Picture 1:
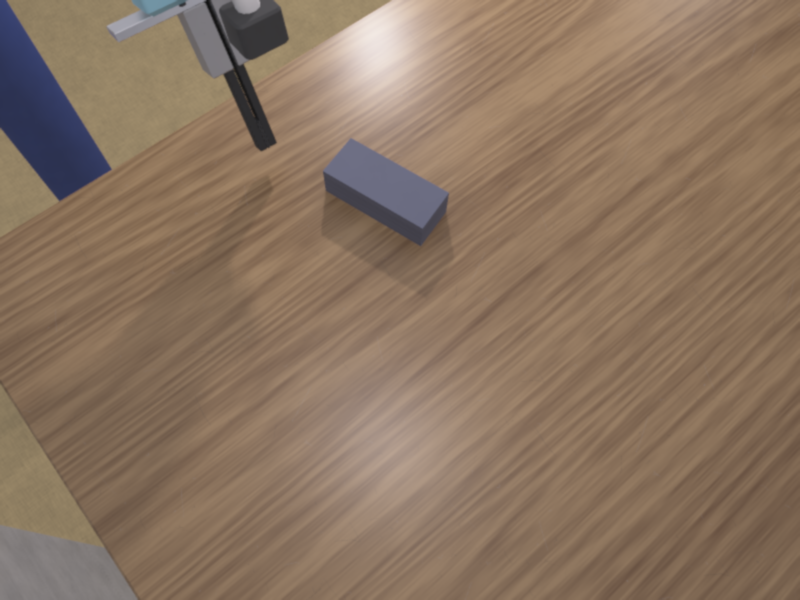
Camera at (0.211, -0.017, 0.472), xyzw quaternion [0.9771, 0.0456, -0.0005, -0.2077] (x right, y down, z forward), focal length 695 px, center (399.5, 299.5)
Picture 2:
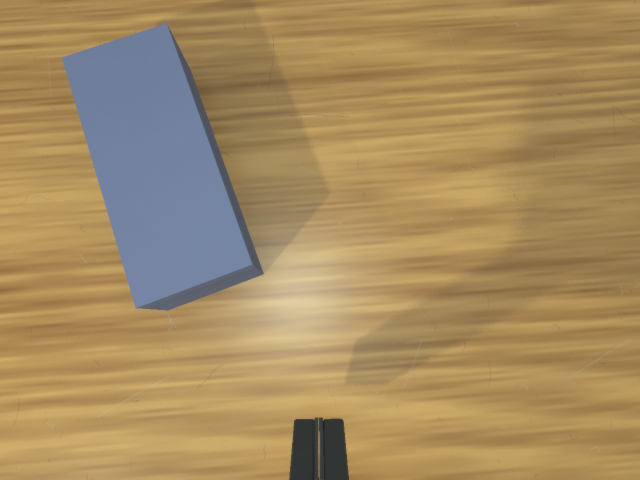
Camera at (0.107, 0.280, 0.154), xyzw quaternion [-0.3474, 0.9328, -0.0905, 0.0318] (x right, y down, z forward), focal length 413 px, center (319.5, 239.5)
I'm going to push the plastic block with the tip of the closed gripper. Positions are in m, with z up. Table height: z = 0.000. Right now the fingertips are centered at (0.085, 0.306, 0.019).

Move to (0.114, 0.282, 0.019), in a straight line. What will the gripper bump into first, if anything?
Nothing

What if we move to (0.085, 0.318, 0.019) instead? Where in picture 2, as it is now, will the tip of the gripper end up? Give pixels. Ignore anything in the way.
(292, 465)

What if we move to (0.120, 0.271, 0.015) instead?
(307, 272)

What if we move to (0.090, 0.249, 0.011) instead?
(417, 283)

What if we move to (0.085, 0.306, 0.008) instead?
(318, 424)
